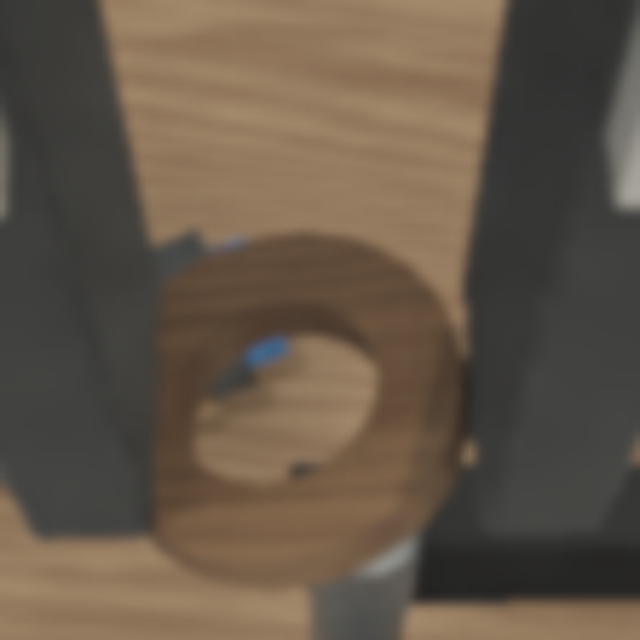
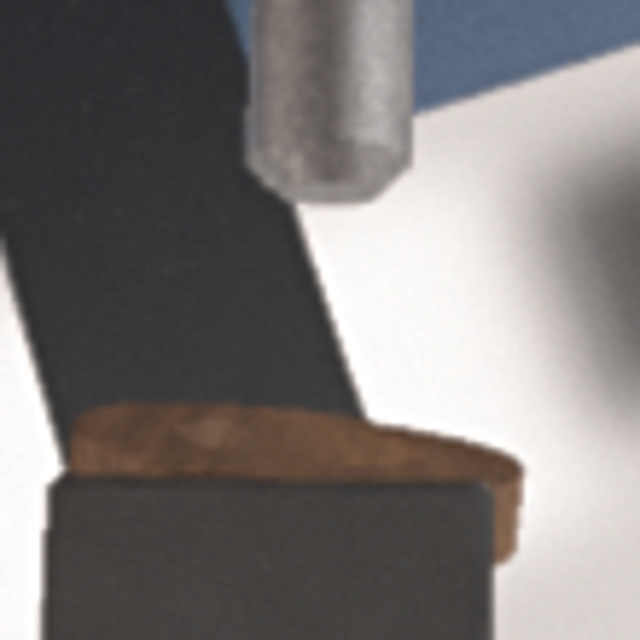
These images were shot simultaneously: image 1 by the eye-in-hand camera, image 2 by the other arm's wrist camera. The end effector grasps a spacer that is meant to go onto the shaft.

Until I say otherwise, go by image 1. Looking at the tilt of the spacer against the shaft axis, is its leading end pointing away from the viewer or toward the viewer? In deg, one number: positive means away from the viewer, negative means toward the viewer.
-6
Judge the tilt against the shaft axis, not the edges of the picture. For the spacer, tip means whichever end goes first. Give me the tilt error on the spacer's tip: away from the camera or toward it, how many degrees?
Toward the camera, 6°
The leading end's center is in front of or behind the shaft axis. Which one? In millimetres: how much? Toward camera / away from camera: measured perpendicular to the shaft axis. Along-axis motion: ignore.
Behind, 1.8 mm
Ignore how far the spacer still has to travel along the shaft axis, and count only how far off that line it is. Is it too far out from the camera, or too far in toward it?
Too far out from the camera, 1.8 mm.
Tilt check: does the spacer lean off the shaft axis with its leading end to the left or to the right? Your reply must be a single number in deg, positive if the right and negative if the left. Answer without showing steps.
14
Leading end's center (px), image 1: (291, 422)
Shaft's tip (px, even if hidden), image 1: (365, 510)
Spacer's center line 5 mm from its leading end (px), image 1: (273, 389)
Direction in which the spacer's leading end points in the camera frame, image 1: [0.28, 0.41, 0.87]
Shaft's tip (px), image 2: (330, 195)
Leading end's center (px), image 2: (300, 441)
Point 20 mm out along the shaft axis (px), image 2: (326, 541)
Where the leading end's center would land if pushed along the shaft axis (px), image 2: (303, 217)
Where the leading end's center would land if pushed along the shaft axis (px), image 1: (295, 489)
